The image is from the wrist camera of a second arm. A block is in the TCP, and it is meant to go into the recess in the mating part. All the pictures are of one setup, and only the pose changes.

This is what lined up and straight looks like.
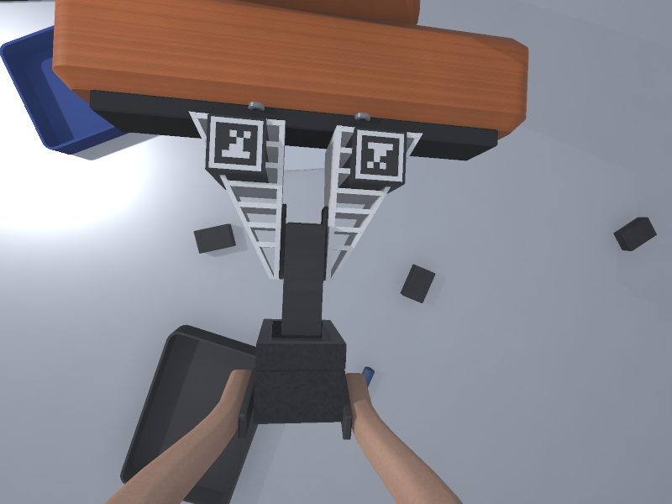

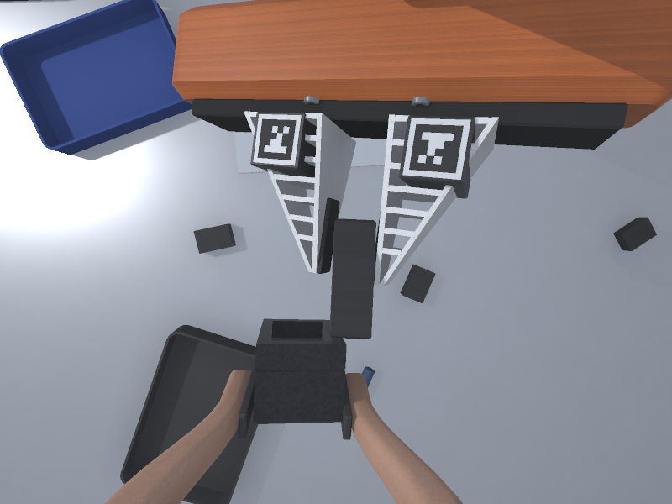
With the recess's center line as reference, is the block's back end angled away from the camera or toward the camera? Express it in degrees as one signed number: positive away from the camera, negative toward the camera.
0
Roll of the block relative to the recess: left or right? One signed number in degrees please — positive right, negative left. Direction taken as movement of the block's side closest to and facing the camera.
-7
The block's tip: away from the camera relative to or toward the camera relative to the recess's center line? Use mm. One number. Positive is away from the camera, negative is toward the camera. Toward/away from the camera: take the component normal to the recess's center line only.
-5.2
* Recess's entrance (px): [299, 329]
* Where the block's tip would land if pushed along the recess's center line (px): [348, 334]
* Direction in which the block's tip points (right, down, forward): [-0.04, 1.00, 0.00]
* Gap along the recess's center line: 1.5 mm

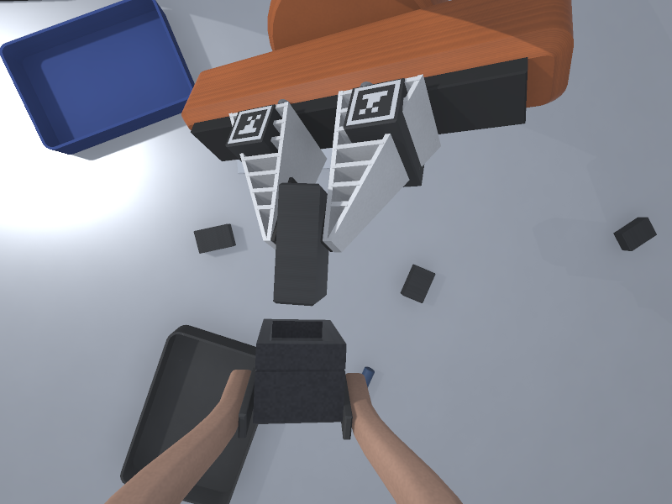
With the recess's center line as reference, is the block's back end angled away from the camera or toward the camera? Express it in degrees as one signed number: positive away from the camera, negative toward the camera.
0
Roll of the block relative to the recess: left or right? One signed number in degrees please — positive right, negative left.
-15
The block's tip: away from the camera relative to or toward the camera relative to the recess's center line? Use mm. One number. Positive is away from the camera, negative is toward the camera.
-7.3
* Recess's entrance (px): [299, 329]
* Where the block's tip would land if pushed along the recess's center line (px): [300, 334]
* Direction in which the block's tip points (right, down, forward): [-0.05, 1.00, 0.00]
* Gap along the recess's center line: 11.5 mm

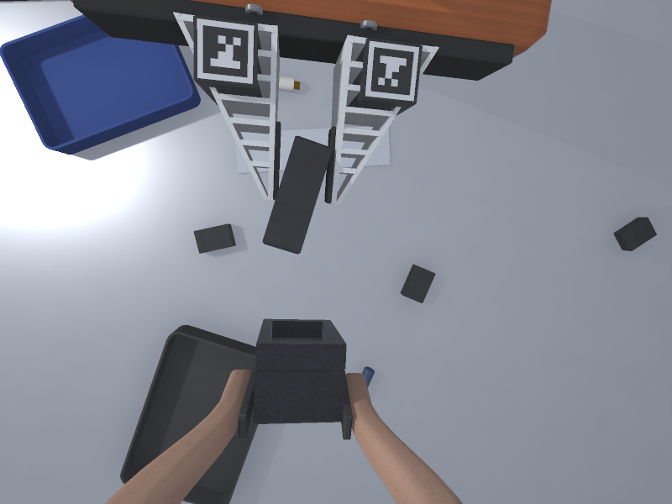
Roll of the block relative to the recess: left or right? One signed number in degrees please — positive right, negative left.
0
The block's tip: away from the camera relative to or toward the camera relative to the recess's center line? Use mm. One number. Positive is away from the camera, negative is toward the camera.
1.2
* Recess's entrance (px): [299, 329]
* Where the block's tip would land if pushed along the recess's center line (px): [277, 328]
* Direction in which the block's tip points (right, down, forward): [-0.29, 0.96, -0.03]
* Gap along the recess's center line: 28.1 mm

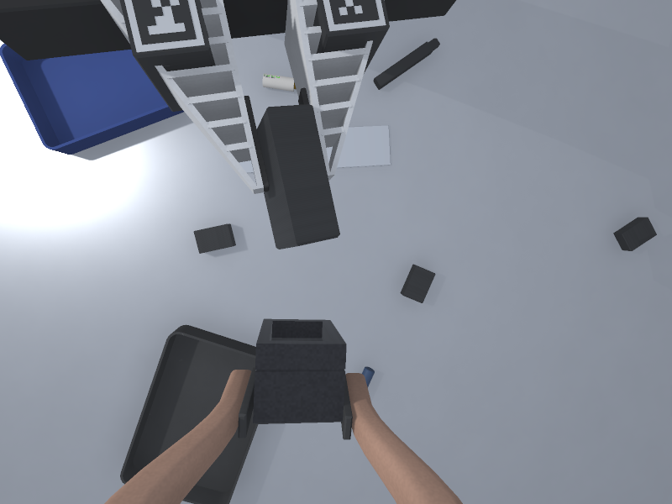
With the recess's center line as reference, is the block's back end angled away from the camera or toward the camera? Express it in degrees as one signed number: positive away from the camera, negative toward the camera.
-2
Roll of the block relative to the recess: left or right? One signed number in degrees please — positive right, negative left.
14
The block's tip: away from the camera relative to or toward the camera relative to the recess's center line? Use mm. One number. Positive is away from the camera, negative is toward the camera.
-19.9
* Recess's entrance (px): [299, 329]
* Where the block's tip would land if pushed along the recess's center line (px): [301, 344]
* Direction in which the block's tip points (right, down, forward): [0.21, 0.98, 0.05]
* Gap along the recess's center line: 29.8 mm

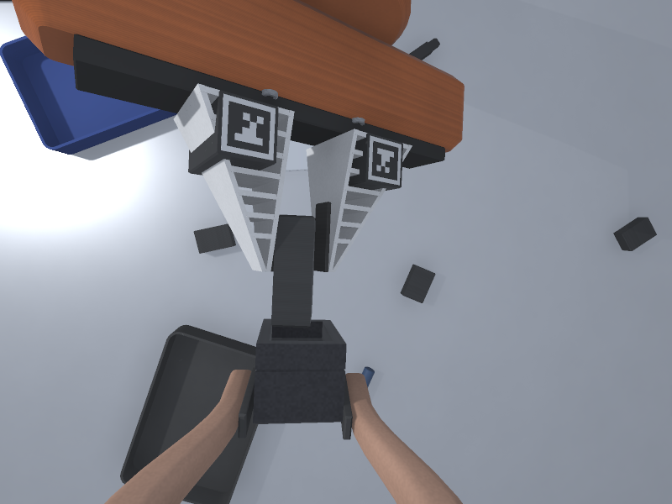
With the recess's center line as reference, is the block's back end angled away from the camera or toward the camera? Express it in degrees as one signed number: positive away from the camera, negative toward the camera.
0
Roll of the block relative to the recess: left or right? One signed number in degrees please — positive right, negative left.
-6
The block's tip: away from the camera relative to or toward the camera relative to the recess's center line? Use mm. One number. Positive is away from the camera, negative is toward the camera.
2.3
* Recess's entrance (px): [299, 329]
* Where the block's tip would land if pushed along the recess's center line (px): [293, 328]
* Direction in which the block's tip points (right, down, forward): [-0.04, 1.00, 0.00]
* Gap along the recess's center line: 2.7 mm

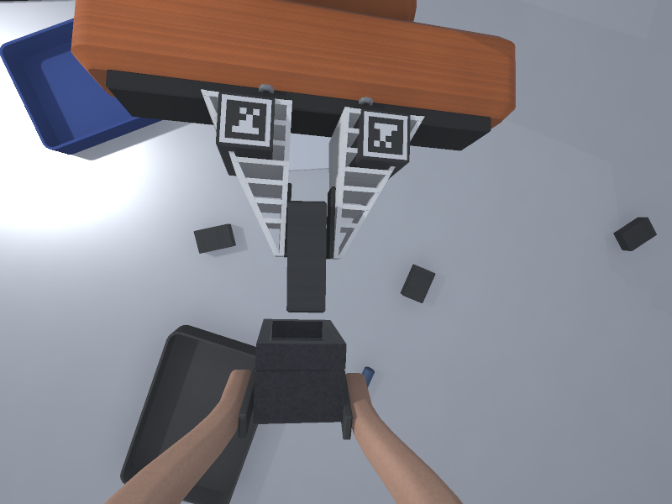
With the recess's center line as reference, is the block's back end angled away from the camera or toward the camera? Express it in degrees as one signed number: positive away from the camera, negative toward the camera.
-1
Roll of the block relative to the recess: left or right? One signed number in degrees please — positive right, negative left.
-7
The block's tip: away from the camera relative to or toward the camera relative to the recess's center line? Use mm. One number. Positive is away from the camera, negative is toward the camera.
2.6
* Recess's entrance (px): [299, 329]
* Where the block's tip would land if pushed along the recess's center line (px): [307, 328]
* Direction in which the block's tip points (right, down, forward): [-0.01, 1.00, 0.01]
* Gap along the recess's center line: 7.7 mm

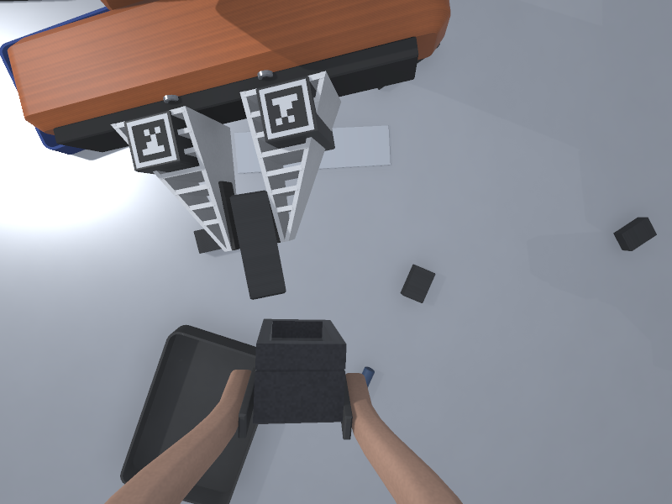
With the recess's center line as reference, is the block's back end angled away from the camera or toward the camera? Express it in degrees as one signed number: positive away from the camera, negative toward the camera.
-4
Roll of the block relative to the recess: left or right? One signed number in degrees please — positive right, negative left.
1
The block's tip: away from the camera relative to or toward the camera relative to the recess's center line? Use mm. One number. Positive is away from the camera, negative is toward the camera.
12.6
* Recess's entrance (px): [299, 329]
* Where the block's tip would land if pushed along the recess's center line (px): [267, 322]
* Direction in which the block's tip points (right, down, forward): [0.17, 0.98, 0.10]
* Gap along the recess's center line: 12.0 mm
